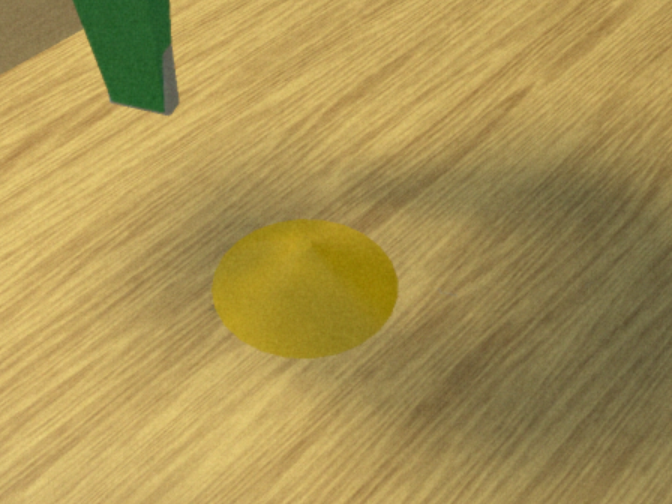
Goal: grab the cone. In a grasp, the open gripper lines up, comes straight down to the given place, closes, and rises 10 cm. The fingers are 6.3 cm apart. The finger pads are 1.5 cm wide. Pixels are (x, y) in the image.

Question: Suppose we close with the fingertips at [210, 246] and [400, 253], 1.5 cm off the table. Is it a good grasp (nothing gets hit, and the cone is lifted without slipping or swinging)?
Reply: No.
